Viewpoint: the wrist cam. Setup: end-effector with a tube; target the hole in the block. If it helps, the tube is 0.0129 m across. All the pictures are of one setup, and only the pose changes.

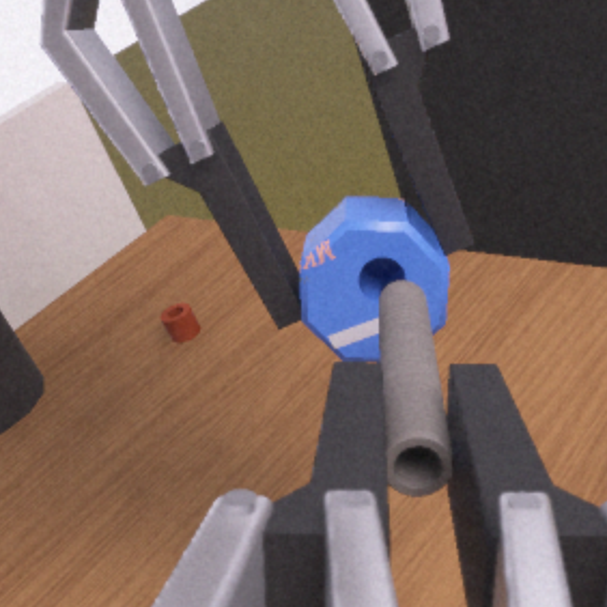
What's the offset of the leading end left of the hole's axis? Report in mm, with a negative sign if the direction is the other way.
-5
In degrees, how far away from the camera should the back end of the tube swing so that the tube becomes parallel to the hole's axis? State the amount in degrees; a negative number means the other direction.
-1
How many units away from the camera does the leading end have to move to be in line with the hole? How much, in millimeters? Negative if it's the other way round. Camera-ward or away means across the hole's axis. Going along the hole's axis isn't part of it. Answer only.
-1
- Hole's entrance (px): (382, 280)
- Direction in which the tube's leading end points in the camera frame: [-0.01, -0.45, 0.89]

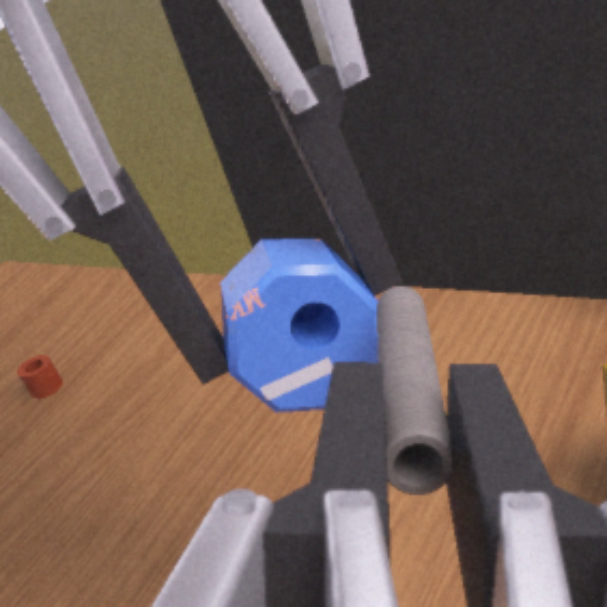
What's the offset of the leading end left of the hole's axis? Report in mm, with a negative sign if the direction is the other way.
-22
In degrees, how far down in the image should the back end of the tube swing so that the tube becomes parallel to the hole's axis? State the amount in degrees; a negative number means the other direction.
-1
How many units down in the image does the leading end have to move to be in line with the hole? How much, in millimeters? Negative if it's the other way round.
6
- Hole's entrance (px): (315, 326)
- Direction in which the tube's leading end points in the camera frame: [-0.02, -0.43, 0.90]

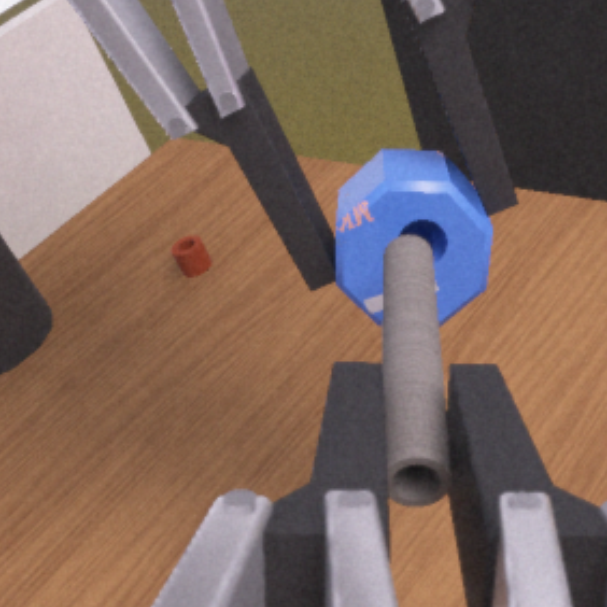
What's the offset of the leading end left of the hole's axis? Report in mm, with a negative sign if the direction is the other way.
4
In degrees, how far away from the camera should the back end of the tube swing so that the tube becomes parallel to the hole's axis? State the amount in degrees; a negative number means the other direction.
-6
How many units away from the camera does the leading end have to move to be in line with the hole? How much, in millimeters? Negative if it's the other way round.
1
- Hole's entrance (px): (422, 243)
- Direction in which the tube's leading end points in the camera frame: [0.01, -0.61, 0.79]

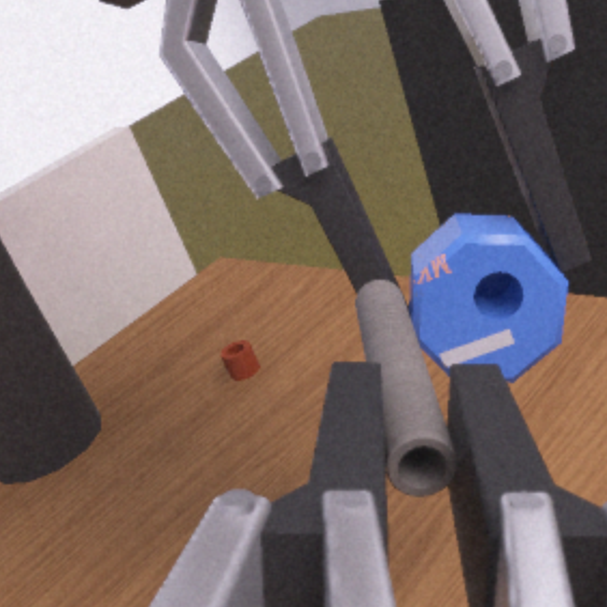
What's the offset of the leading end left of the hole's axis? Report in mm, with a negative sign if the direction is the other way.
32
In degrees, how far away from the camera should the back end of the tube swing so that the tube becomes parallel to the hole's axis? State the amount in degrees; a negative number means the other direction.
-6
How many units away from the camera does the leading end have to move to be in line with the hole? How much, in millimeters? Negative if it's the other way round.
8
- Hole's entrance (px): (498, 296)
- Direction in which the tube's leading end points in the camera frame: [-0.09, -0.45, 0.89]

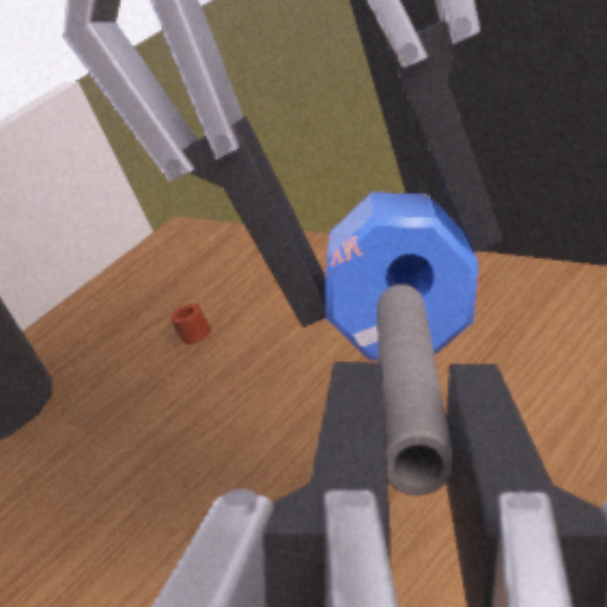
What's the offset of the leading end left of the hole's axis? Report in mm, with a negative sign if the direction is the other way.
4
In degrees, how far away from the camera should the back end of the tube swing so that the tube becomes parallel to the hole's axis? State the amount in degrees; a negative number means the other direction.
0
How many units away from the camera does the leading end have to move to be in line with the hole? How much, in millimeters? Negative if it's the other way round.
-3
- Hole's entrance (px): (410, 277)
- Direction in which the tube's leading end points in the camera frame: [-0.02, -0.43, 0.90]
